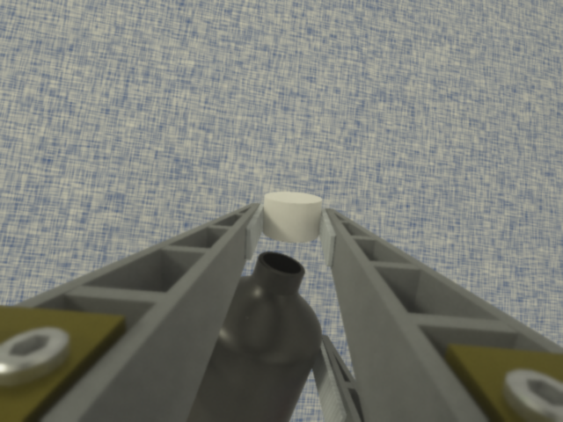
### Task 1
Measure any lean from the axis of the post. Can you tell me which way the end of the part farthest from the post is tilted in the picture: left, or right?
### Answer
Left
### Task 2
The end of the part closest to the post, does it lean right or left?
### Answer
It leans right.
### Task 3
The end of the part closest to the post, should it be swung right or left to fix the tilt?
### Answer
It should be swung left.
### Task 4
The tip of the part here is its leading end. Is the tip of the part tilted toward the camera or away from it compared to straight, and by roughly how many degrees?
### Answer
Away from the camera, 2°
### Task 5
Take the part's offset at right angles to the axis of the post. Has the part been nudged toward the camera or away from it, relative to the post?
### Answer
Away from it
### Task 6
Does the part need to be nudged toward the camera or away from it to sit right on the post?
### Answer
Toward it
